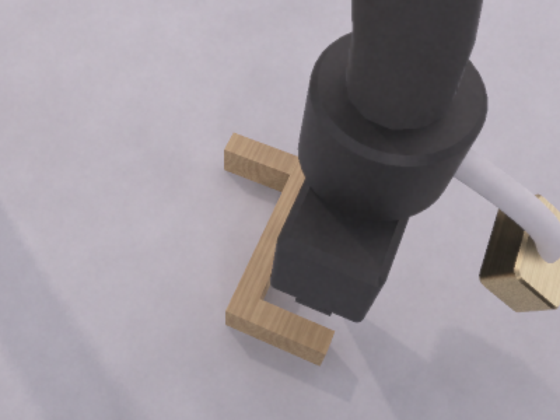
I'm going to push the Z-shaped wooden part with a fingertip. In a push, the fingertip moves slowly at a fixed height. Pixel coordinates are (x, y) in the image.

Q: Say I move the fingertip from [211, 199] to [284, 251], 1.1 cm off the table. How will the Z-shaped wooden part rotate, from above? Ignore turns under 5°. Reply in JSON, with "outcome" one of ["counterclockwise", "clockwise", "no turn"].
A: {"outcome": "no turn"}
